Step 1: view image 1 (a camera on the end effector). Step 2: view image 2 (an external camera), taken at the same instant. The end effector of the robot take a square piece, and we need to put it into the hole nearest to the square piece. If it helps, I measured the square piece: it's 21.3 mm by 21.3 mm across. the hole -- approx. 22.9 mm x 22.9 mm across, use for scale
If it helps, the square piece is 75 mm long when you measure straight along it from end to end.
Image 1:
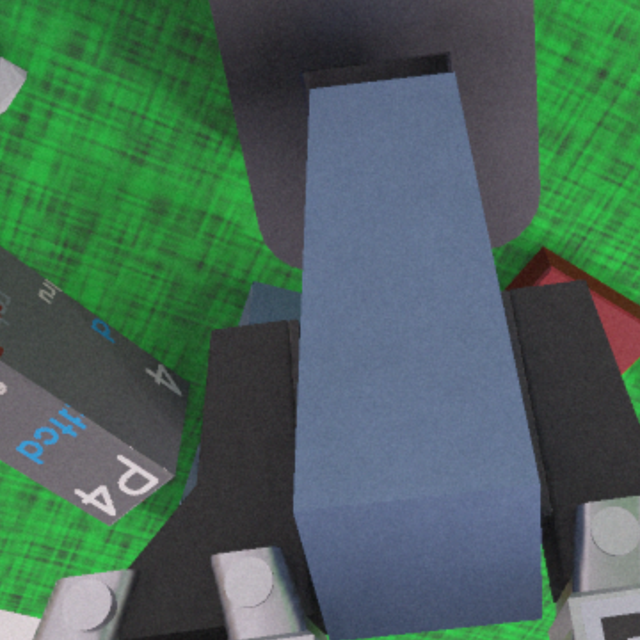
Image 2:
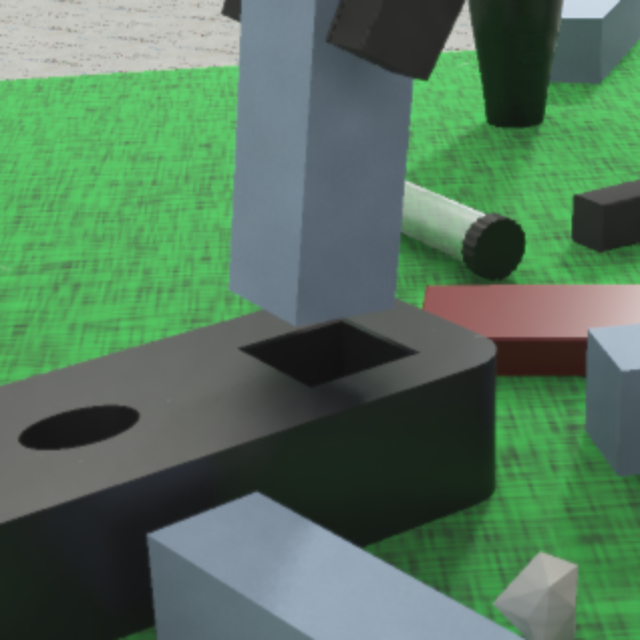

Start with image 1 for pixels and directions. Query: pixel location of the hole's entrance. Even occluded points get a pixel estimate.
(383, 130)
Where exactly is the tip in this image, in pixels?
(390, 142)
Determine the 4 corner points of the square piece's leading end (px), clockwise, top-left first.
(309, 89), (454, 72), (463, 191), (331, 207)
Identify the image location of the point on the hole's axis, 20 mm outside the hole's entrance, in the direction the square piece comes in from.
(391, 187)
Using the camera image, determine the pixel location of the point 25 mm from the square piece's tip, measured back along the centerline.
(398, 241)
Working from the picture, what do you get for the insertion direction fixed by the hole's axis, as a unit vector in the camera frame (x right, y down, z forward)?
[-0.08, -0.54, 0.84]
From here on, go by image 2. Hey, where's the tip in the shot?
(310, 299)
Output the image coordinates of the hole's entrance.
(327, 350)
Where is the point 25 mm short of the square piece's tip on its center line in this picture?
(319, 161)
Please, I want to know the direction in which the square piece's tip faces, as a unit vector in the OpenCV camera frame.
[-0.04, 0.91, 0.42]
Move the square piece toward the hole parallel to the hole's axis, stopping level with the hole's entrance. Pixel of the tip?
(313, 353)
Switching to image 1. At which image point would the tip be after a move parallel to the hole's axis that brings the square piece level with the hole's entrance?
(385, 115)
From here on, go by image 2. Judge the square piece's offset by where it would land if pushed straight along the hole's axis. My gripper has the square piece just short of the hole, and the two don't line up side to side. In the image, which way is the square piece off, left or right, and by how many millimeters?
Left, 3 mm
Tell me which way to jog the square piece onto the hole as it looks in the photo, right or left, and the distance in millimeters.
Right, 3 millimeters
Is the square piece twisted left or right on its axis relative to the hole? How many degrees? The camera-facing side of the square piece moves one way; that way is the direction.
0°
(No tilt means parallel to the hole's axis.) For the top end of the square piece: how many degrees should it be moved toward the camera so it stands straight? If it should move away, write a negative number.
+2°
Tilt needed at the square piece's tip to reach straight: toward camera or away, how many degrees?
Away, 2°
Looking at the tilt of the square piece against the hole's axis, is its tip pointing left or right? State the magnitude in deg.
Left, 6°
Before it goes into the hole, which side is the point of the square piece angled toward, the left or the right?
It's angled toward the left.
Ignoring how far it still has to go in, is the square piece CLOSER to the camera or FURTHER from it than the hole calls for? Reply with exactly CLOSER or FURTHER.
CLOSER
